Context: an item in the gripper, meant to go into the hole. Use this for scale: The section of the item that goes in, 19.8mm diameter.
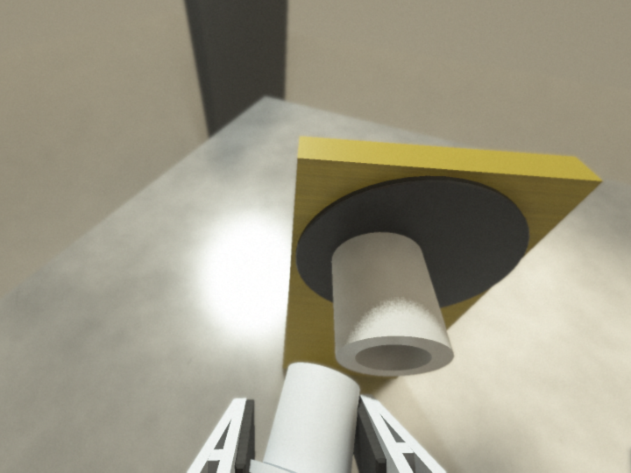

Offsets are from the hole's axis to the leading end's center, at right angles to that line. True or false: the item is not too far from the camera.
True
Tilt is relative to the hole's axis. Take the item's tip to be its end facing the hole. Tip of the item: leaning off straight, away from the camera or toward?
Away
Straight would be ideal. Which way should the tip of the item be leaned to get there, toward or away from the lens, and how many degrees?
Toward the lens, 2.9°
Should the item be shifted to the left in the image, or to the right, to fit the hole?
It should be shifted to the right.
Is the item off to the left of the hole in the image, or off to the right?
It's off to the left.
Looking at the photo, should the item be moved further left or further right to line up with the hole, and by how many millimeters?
Further right, 20 mm
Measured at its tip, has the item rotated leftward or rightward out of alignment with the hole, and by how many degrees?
Rightward, 11.8°
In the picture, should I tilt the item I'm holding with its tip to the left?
Yes
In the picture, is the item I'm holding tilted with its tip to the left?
No
